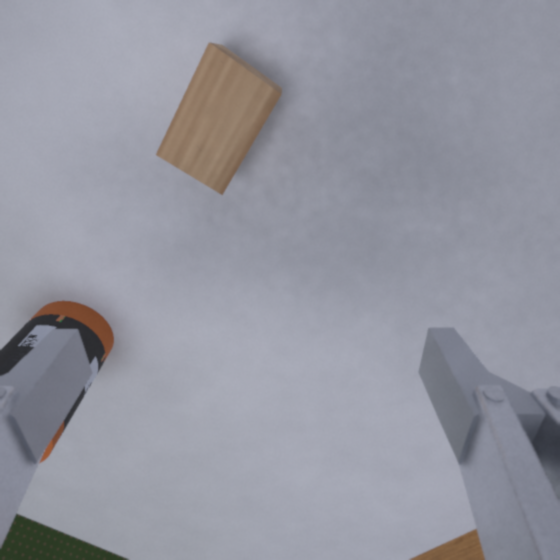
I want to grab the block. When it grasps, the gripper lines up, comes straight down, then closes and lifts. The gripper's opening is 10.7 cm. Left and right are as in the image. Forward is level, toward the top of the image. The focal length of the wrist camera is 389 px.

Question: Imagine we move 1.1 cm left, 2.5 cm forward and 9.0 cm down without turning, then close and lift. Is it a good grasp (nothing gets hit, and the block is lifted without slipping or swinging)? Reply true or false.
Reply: false

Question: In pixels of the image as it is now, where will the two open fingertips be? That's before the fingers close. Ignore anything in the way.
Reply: (131, 189) and (351, 188)

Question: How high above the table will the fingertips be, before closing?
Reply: 2.1 cm
